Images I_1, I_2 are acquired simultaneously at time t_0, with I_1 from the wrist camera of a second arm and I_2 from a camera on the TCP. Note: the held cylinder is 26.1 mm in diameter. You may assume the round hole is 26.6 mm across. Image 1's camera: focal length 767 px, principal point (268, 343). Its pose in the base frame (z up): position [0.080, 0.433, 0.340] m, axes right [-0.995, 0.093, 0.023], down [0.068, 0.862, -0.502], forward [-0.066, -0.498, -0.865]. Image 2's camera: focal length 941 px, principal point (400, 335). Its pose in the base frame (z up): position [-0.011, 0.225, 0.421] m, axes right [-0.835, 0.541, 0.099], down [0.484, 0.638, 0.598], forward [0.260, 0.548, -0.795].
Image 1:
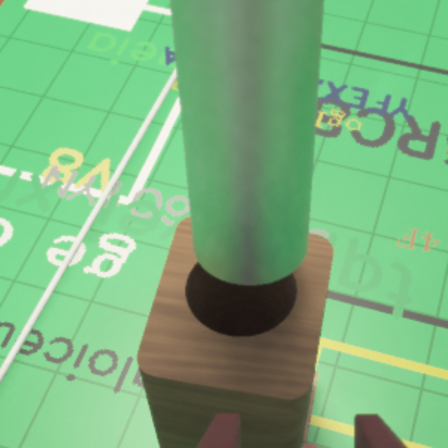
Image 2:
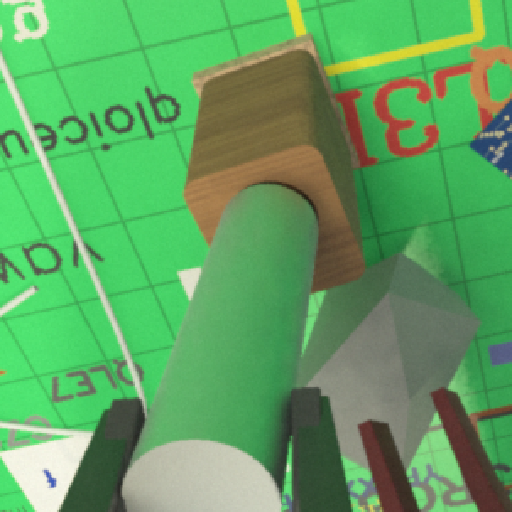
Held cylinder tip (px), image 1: (250, 242)
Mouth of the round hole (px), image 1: (241, 289)
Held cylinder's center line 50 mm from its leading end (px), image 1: (247, 37)
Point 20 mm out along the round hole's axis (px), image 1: (240, 236)
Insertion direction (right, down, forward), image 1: [-0.02, 0.50, 0.86]
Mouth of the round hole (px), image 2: (272, 223)
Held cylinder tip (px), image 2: (269, 229)
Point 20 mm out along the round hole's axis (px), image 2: (271, 261)
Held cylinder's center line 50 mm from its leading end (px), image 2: (247, 321)
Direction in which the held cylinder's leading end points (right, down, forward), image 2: [-0.02, -0.50, 0.86]
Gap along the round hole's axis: 12.1 mm
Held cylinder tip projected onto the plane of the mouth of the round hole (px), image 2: (270, 207)
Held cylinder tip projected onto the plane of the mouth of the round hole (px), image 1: (250, 273)

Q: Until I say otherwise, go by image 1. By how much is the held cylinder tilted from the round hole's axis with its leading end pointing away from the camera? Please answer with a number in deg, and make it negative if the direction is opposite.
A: -8

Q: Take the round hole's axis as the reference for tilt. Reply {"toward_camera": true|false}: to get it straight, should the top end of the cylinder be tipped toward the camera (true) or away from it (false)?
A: {"toward_camera": true}

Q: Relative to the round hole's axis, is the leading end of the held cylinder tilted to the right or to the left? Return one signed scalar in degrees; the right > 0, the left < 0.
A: 1

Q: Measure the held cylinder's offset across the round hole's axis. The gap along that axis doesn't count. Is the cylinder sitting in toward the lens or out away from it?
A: out
